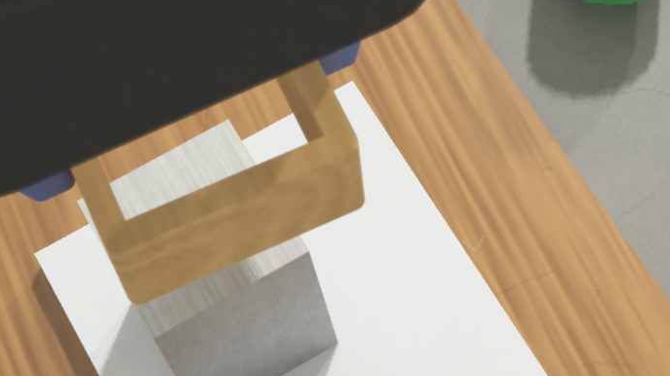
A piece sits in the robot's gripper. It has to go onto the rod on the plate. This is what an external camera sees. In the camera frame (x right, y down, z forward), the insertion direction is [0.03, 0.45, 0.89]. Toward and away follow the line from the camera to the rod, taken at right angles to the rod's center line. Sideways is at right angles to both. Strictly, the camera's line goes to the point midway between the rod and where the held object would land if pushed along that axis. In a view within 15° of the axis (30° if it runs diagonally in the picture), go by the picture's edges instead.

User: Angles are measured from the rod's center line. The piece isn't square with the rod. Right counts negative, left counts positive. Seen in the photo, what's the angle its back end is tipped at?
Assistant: -3°
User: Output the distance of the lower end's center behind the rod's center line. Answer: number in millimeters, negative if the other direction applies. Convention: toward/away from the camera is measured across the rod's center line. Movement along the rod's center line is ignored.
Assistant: -3
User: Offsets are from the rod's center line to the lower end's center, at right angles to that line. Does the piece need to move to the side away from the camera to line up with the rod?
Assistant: Yes
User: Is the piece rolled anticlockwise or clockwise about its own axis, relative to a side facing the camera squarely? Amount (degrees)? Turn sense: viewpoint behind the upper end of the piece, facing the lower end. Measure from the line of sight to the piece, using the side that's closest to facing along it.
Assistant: anticlockwise, 8°
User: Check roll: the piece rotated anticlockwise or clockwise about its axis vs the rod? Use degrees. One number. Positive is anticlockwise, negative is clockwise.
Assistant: -5
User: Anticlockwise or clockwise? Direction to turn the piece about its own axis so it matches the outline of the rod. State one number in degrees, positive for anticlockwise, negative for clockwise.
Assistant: +5
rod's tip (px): (191,225)
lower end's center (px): (204,153)
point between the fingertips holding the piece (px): (191,113)
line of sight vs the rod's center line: 26°
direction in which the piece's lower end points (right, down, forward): [-0.01, 0.46, 0.89]
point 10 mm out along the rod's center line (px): (177,194)
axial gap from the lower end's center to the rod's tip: 24 mm
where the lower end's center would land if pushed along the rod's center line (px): (235,230)
